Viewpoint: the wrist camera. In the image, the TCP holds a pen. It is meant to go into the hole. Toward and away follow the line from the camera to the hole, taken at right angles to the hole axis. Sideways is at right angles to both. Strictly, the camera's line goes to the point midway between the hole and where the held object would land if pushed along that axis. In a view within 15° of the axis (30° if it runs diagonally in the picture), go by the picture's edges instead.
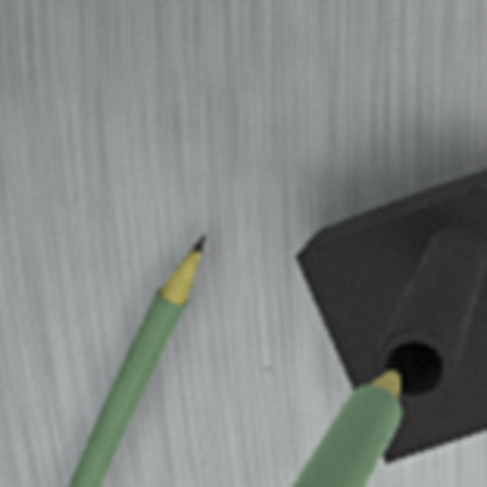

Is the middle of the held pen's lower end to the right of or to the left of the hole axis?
left
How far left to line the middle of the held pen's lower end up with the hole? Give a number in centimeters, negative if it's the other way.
-0.2
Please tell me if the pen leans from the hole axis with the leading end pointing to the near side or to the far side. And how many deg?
near side, 2.3 deg
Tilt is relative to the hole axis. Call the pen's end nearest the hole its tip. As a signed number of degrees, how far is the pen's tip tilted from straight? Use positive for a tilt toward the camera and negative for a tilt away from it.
+2.3°
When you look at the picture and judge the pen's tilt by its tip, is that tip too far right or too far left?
The tip is too far right.
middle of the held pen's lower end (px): (397, 369)
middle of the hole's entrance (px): (414, 368)
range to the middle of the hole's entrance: 16.6 cm
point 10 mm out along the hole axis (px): (404, 394)
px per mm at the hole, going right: 7.0
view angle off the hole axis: 21.3 deg
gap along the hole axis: 0.1 cm
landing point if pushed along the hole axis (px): (399, 365)
